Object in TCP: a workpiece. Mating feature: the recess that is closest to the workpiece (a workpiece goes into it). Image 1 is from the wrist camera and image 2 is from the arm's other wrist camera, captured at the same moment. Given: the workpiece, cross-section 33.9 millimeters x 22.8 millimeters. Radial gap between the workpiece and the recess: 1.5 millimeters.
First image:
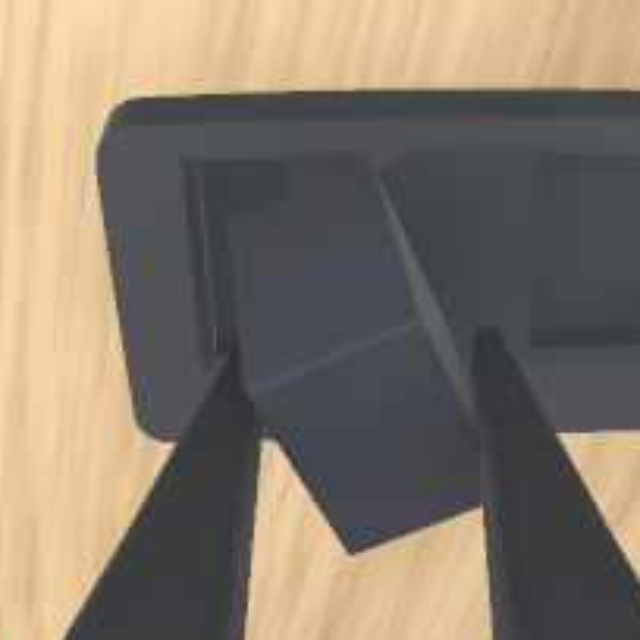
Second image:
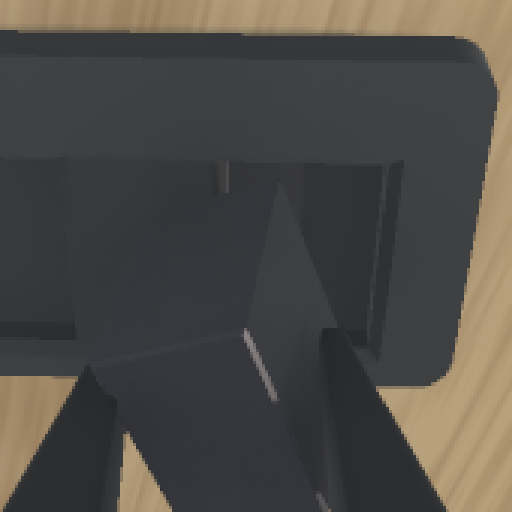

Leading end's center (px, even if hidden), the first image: (342, 275)
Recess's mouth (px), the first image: (286, 268)
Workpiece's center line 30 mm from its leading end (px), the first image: (371, 400)
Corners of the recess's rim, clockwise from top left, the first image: (194, 166), (369, 162), (369, 358), (213, 362)
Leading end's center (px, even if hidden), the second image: (249, 280)
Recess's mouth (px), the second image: (301, 267)
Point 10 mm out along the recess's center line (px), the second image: (302, 301)
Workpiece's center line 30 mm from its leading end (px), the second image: (222, 396)
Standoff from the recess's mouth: 3.4 mm
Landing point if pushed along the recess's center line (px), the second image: (250, 269)
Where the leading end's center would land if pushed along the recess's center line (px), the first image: (342, 263)

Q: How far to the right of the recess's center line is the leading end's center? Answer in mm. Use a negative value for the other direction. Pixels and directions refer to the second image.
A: -8.6

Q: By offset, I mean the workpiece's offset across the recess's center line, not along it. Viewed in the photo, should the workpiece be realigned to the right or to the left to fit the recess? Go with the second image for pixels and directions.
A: Right

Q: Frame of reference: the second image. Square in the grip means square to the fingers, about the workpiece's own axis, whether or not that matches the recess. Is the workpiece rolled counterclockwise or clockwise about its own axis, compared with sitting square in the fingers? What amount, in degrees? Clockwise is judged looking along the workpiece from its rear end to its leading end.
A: Counterclockwise, 22°

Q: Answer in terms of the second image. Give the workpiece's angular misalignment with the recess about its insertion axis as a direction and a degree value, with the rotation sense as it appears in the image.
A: anticlockwise 22 deg

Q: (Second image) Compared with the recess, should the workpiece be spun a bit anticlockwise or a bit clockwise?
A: clockwise

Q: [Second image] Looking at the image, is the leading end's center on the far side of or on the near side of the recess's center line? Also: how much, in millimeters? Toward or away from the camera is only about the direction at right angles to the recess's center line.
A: Far side, 0.4 mm

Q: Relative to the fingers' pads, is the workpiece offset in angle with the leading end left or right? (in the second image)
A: Right

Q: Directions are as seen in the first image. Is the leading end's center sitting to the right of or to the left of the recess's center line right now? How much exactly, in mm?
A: Right, 8.6 mm

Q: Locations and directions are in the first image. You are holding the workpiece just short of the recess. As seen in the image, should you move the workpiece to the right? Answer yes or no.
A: No

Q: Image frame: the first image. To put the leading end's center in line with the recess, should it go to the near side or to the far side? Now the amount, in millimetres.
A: Far side, 0.8 mm
